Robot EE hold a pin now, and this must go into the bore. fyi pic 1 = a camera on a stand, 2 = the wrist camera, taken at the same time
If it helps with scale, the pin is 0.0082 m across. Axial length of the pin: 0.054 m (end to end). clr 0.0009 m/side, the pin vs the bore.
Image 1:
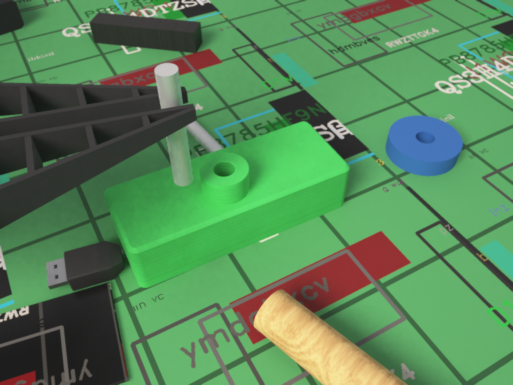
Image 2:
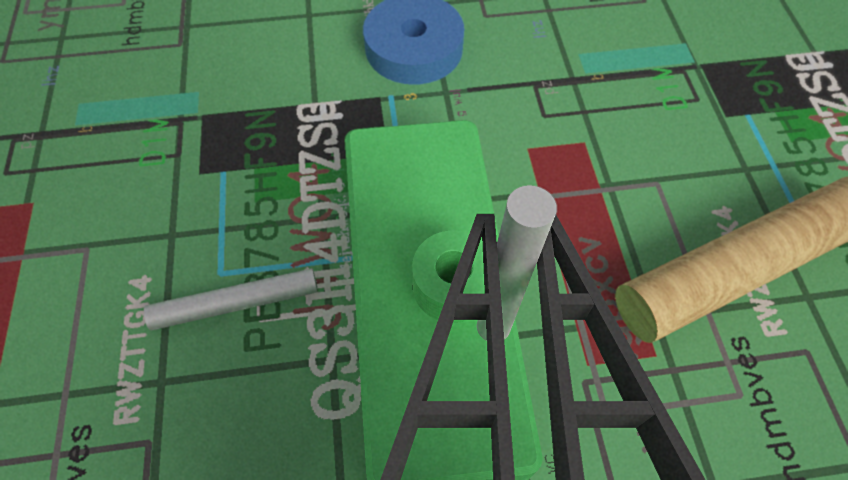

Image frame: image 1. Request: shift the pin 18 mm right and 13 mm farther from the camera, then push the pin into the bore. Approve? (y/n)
Yes. It's already straight, so go ahead.
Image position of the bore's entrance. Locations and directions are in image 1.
(224,168)
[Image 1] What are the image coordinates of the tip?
(183,179)
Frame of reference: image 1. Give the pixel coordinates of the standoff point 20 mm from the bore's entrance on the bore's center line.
(221,135)
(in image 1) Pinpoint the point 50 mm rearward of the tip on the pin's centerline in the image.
(167,80)
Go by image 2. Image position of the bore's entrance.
(454,266)
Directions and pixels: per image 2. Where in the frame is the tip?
(493,326)
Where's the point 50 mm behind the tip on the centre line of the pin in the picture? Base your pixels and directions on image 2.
(527,219)
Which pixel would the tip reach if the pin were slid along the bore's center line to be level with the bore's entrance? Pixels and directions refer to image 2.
(490,339)
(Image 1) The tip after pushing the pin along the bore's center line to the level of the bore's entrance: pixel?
(185,193)
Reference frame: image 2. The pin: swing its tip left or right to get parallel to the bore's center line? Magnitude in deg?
Right, 0.9°
